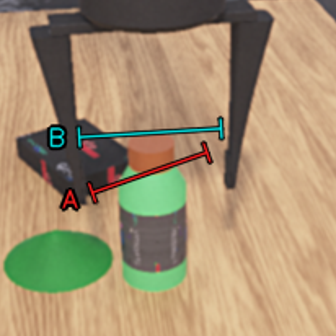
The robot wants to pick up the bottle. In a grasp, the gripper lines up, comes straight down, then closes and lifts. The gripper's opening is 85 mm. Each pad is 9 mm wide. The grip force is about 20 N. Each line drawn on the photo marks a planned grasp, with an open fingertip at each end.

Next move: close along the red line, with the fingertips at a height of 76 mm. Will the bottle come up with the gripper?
Yes
